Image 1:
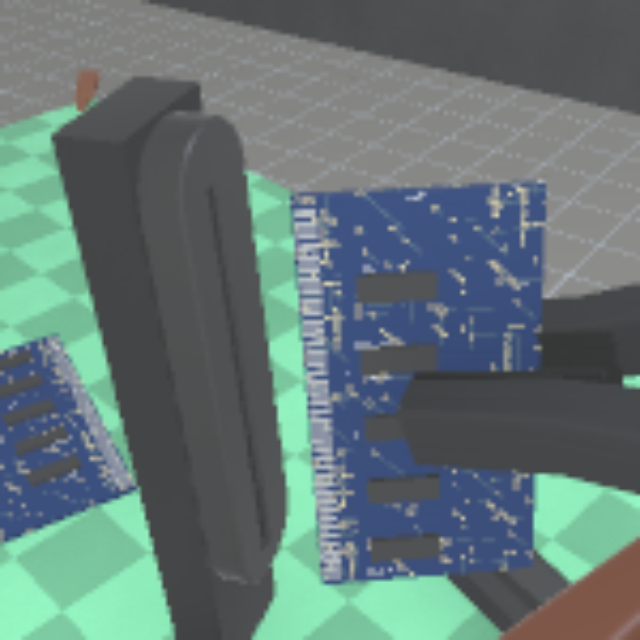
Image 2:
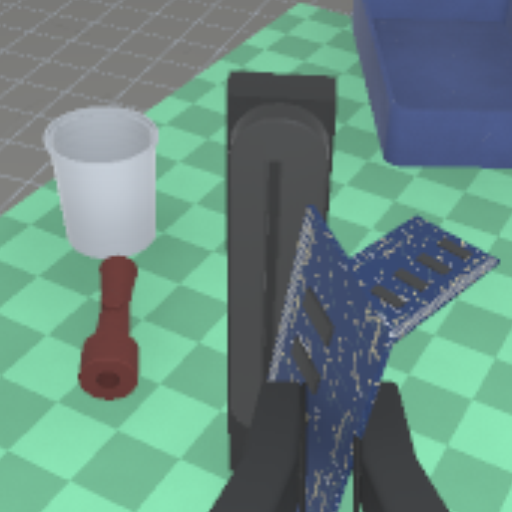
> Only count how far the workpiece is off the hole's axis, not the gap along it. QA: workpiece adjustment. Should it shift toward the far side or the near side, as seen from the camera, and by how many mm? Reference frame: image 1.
Near side, 4.0 mm

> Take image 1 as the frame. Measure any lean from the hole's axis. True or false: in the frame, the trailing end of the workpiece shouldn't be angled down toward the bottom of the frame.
False

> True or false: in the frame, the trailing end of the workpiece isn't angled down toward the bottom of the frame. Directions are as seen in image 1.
True

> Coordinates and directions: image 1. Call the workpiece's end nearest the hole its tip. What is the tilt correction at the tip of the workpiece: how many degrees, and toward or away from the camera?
17° away from the camera

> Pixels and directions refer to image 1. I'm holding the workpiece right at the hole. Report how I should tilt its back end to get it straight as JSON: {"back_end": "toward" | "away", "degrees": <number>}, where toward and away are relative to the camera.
{"back_end": "toward", "degrees": 17}

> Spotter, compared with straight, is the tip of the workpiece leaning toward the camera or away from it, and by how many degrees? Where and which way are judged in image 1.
Toward the camera, 17°
